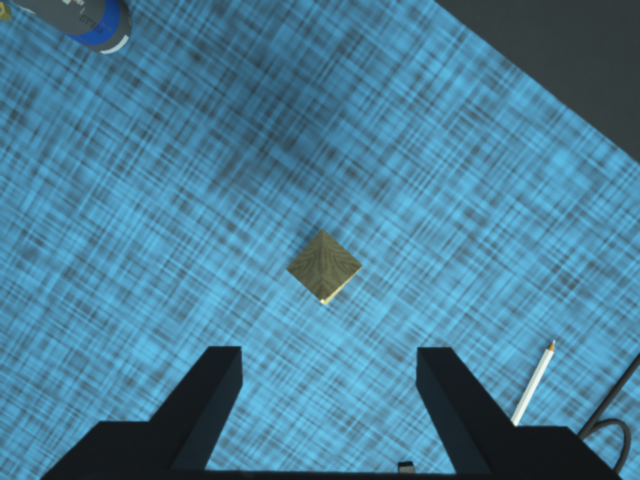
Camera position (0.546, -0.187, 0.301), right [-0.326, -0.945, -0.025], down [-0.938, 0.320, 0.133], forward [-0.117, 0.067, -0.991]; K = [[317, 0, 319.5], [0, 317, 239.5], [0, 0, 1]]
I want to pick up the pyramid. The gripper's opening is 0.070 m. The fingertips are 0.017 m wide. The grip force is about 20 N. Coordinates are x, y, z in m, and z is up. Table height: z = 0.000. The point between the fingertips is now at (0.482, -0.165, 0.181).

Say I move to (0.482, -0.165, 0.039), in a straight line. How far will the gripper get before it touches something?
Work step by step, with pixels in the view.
Path of the gripper's tip: (328, 365) to (328, 277)
Height above the table: 0.181 m to 0.039 m
Nothing is in the way.
Answer: All the way

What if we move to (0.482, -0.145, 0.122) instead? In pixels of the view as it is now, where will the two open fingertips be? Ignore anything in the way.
(236, 323) and (354, 323)

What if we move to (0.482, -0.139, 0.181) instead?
(182, 383) and (353, 385)
